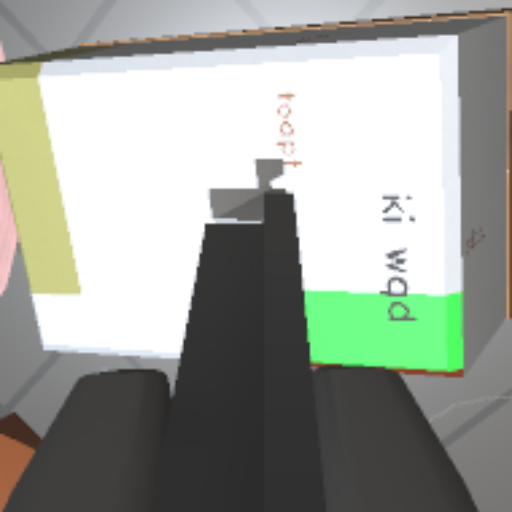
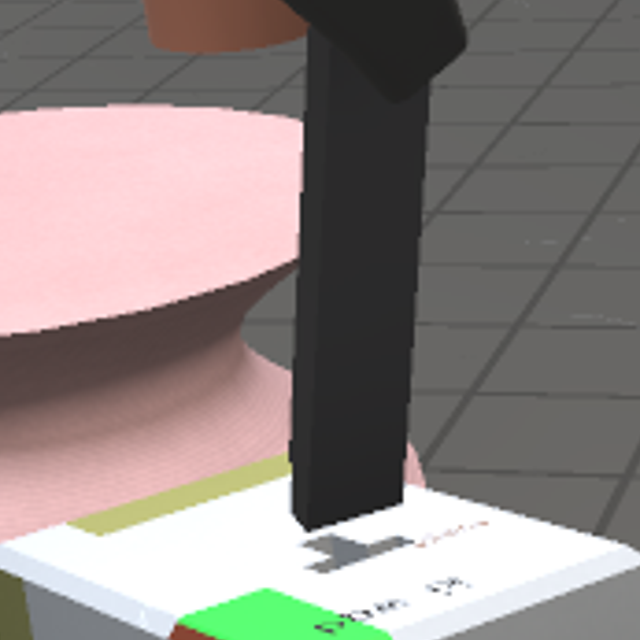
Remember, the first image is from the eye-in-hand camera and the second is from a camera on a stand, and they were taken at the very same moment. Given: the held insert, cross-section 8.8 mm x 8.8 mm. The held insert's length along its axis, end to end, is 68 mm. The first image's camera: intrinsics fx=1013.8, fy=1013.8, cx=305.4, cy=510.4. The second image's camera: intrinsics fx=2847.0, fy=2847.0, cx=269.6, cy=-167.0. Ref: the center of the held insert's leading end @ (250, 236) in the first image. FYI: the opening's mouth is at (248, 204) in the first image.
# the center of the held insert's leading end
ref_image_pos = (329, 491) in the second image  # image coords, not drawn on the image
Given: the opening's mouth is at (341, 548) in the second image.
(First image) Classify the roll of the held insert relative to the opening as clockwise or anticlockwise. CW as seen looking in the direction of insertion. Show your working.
Across its tip, its midline runs from (211, 236) to (289, 235)
Matched to the opening, that would run from (211, 240) to (289, 232)
So it's rolled about 5° clockwise
Answer: clockwise

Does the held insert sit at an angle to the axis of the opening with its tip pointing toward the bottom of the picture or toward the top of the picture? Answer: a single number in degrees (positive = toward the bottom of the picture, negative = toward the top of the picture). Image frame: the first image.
-12

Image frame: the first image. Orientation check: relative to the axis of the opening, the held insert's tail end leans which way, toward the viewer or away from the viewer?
toward

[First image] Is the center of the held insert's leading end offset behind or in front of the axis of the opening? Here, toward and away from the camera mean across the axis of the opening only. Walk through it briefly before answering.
The first image: tip at (250, 236), opening at (248, 204)
The second image: tip at (329, 491), opening at (341, 548)
Let g be the gap along the axis, d the offset away from the first image's camera, and s the offset downward in the first image
s ≈ 2.9 mm
In the first image it looks 1.3 mm out along the axis: 0.49 g + 0.87 d - 0.02 s = 1.3
In the second image it looks 4.6 mm out along the axis: 0.96 g + 0.16 d - 0.23 s = 4.6
Solving: g = 5.8 mm, d = -1.7 mm
Answer: in front
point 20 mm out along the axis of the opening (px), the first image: (151, 256)
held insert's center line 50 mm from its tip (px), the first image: (240, 472)
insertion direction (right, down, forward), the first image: [0.39, -0.47, 0.79]
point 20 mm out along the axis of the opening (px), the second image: (302, 311)
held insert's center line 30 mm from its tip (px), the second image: (345, 175)
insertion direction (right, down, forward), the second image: [0.16, 0.99, 0.04]
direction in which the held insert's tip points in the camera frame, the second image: [-0.03, 0.91, 0.42]
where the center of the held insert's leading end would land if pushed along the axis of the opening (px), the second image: (340, 560)
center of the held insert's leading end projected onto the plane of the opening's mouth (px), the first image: (274, 222)

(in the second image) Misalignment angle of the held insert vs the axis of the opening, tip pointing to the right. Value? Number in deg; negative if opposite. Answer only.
-10

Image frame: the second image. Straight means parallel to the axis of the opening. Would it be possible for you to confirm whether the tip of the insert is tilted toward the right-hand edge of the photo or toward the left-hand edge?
It is tilted toward the left-hand edge.
